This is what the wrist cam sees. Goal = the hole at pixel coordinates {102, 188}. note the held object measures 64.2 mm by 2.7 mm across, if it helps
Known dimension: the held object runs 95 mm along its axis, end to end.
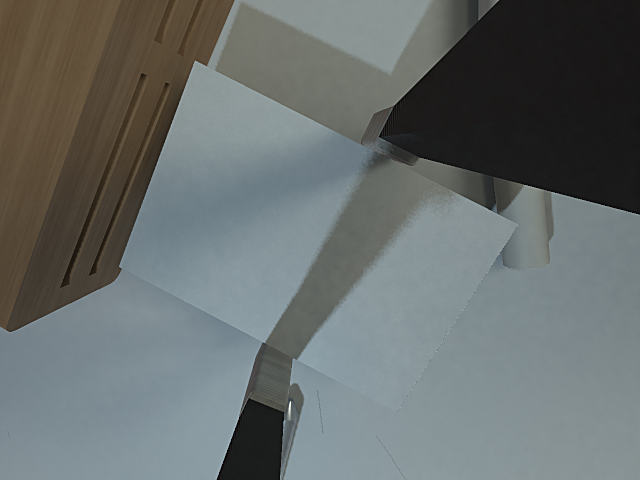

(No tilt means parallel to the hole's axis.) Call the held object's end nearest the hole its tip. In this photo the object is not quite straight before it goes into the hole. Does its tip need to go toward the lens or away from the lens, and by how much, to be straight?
Toward the lens, 2°
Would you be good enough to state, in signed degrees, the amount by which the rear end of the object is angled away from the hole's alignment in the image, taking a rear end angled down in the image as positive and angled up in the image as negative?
-2°
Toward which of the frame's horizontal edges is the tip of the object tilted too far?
Toward the bottom edge
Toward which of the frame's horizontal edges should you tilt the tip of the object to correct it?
Toward the top edge
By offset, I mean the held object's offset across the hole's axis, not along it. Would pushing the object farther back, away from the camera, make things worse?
Yes
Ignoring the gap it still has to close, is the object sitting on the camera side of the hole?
No
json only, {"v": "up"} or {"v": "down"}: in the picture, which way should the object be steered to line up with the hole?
{"v": "down"}
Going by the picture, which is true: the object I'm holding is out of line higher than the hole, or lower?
higher
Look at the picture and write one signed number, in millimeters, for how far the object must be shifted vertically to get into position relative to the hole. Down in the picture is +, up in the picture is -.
+12 mm
